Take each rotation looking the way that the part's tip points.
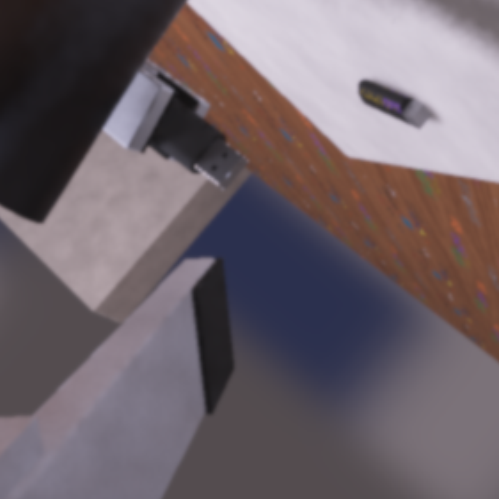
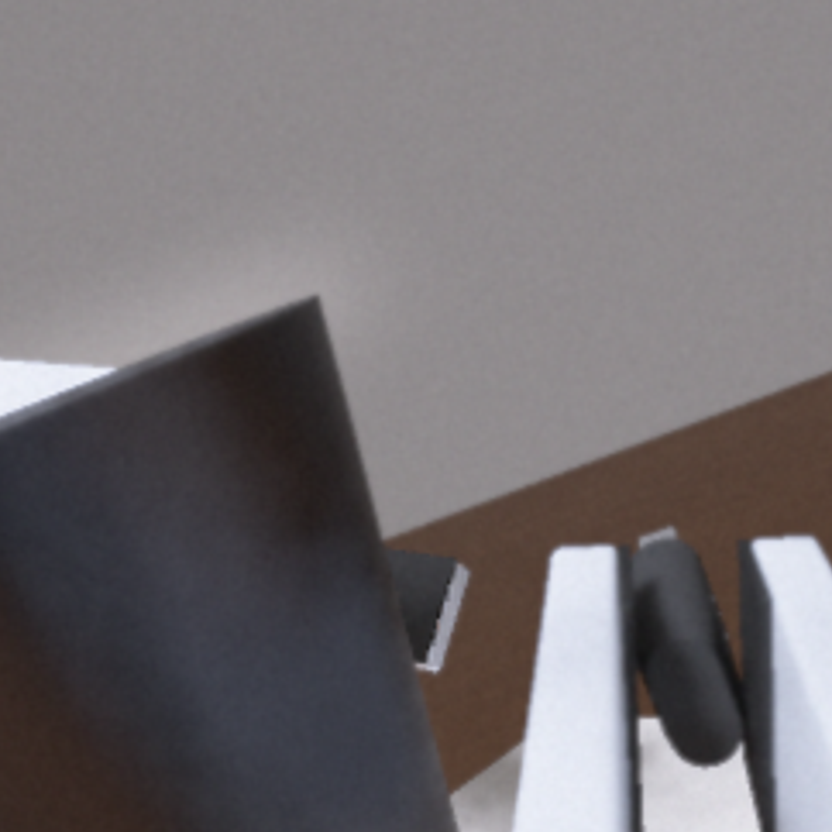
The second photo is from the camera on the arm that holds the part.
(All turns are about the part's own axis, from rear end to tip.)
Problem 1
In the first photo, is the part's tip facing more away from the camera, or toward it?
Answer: toward
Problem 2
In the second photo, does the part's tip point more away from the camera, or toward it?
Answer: away
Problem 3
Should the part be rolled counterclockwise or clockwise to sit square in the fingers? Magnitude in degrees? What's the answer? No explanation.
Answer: 18° clockwise
